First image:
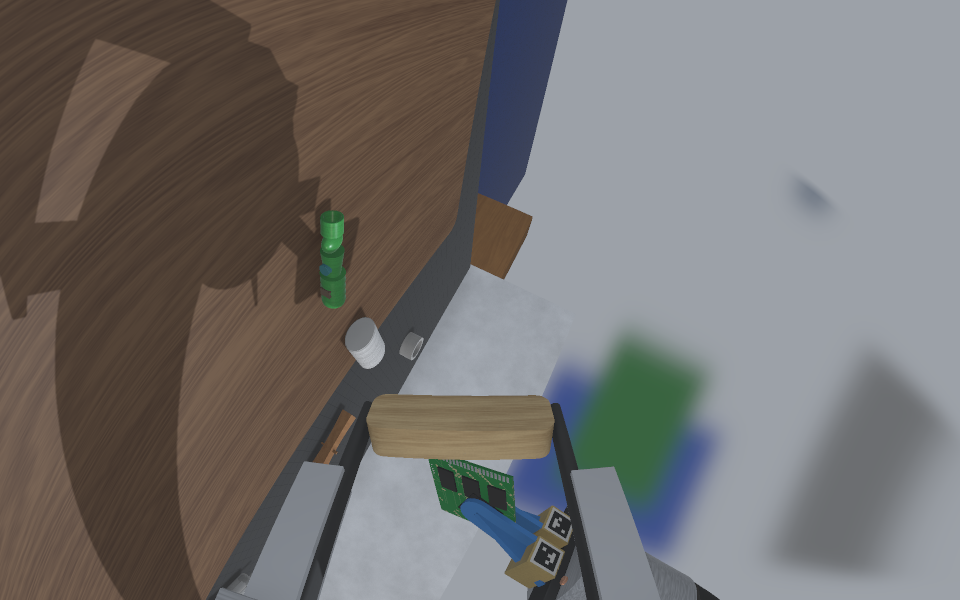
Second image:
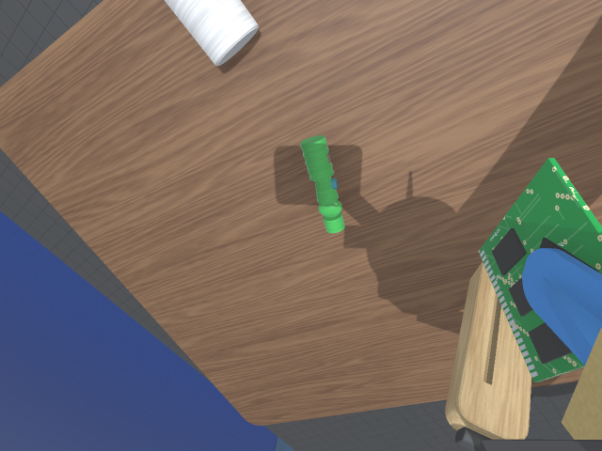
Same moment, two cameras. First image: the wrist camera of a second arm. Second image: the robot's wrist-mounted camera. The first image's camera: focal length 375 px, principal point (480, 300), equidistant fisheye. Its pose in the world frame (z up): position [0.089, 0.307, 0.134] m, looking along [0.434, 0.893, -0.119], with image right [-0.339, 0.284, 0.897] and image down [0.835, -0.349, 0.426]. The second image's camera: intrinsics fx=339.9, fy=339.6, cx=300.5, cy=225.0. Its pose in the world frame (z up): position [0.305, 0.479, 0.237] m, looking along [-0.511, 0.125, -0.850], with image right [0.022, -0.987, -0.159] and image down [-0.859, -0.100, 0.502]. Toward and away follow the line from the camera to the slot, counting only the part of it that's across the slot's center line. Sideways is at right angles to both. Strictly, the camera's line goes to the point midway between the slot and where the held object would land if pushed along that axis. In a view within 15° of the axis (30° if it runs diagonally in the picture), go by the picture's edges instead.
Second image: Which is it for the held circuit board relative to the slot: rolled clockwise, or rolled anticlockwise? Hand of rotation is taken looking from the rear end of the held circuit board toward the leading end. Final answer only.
Anticlockwise
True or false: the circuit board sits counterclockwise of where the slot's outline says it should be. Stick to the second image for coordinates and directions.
True.
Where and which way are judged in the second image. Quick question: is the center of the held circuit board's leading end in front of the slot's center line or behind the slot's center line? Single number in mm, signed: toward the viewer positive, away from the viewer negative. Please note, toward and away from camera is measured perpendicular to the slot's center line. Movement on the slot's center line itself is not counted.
5.5
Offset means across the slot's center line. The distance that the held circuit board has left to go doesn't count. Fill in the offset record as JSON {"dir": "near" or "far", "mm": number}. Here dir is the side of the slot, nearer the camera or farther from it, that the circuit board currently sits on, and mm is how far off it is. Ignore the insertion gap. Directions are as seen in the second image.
{"dir": "near", "mm": 5.5}
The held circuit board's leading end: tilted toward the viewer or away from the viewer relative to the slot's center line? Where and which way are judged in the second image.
Away
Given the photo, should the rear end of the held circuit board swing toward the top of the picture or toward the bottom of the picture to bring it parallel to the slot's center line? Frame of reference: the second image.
Up
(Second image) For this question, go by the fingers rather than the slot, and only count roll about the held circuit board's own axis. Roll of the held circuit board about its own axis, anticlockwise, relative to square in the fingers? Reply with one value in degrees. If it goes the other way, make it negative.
4.9
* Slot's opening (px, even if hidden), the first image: (455, 437)
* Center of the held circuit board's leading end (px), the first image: (466, 462)
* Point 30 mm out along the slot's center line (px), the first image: (457, 483)
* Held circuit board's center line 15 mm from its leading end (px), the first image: (470, 483)
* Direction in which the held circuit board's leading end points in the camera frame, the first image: [-0.09, -0.93, -0.35]
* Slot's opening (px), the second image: (495, 324)
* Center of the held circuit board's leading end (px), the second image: (505, 309)
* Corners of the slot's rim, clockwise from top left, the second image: (497, 275), (505, 277), (491, 385), (483, 381)
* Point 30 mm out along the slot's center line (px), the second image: (533, 287)
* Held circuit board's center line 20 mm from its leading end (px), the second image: (534, 286)
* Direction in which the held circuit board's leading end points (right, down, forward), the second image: [0.07, 0.55, 0.83]
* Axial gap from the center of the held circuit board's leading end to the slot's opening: 18.8 mm
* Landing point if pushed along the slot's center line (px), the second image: (484, 330)
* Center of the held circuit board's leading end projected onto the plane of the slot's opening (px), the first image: (465, 431)
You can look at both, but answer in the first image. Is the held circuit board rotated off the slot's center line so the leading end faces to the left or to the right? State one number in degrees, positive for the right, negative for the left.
-5.3
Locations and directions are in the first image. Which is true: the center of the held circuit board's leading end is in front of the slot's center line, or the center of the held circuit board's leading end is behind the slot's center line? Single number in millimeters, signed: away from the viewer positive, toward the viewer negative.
3.2
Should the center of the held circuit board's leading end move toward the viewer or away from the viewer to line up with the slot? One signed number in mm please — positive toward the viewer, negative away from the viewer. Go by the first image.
3.2
